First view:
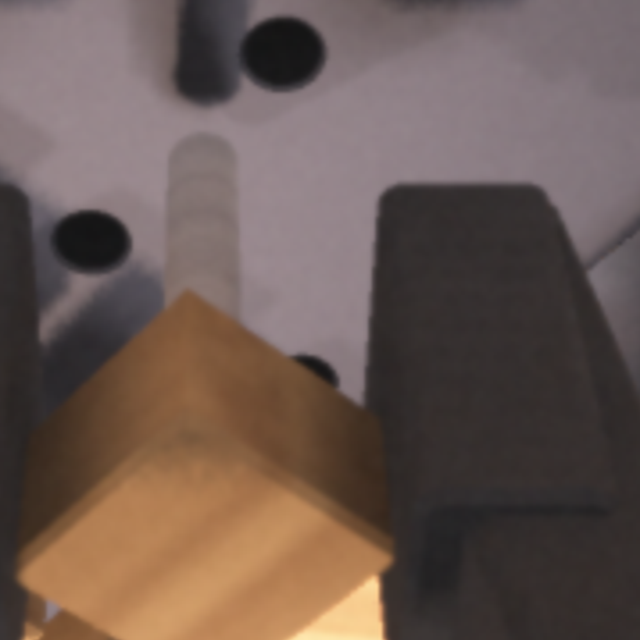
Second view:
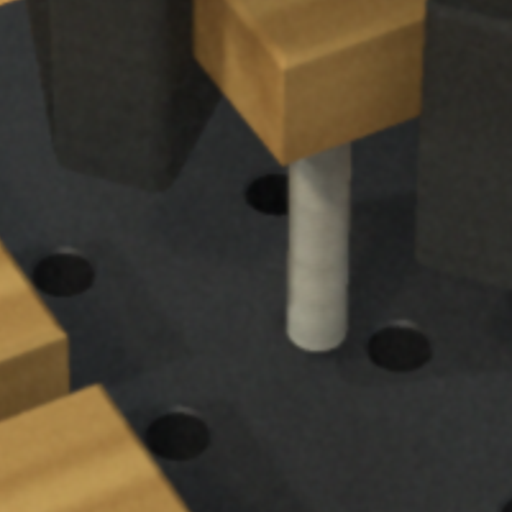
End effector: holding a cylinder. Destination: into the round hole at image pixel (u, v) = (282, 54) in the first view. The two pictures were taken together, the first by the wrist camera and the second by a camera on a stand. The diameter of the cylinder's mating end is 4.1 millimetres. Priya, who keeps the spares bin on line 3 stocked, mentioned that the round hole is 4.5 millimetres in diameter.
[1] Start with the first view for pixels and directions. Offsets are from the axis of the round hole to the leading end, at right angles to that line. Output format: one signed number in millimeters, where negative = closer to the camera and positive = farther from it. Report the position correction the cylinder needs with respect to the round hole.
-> -4.4

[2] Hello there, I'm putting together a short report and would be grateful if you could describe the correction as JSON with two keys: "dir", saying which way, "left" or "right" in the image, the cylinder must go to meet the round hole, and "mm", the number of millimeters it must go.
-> {"dir": "right", "mm": 4.8}
